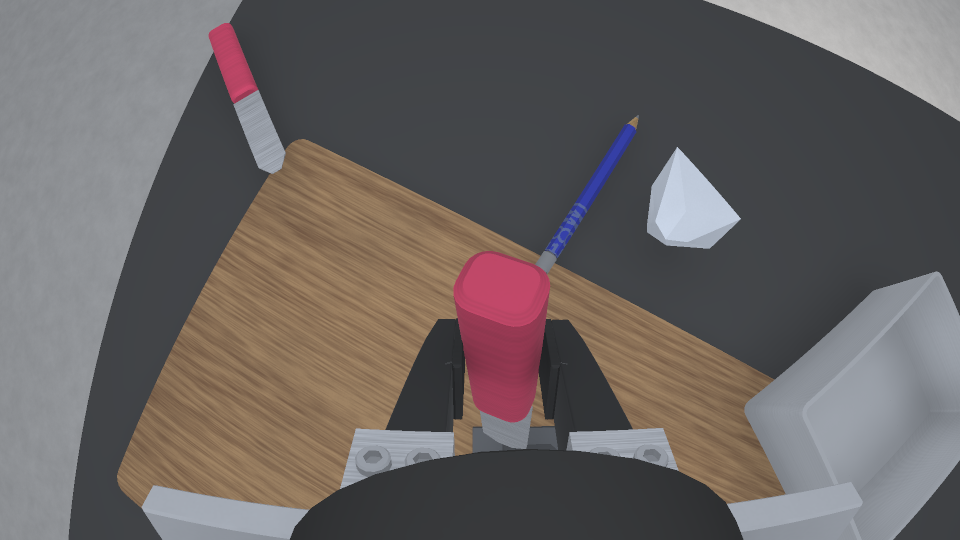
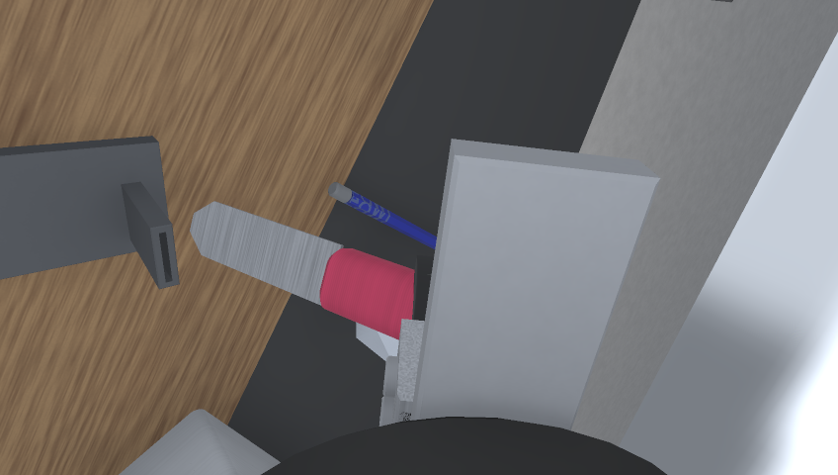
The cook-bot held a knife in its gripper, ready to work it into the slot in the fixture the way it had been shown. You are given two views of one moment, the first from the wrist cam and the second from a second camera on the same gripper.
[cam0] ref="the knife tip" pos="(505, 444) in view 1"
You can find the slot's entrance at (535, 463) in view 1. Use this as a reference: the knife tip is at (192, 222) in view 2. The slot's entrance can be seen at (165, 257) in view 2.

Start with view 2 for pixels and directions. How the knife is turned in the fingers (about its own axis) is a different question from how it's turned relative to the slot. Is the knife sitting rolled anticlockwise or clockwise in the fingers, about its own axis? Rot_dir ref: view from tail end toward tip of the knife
clockwise
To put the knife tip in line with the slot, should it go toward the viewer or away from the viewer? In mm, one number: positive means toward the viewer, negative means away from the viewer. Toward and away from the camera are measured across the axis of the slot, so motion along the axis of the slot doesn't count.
-8.1
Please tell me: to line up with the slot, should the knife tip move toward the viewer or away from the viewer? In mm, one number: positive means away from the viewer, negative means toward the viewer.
+8.1
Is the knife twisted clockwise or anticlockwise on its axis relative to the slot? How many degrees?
22.9° clockwise
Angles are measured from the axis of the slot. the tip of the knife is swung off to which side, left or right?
left
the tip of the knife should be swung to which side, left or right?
right
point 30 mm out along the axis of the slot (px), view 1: (544, 476)
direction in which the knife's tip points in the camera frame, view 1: [0.05, 0.54, 0.84]
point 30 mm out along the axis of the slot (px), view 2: (195, 303)
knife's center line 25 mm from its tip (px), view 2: (246, 242)
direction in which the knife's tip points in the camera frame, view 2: [-0.86, -0.27, 0.42]
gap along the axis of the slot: 3.0 mm
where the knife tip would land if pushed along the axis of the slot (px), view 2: (189, 218)
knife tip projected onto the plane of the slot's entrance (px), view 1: (504, 443)
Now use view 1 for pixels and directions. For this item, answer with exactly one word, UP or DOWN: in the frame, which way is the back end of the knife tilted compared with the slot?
UP
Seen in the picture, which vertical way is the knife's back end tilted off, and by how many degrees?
Up, 20.9°
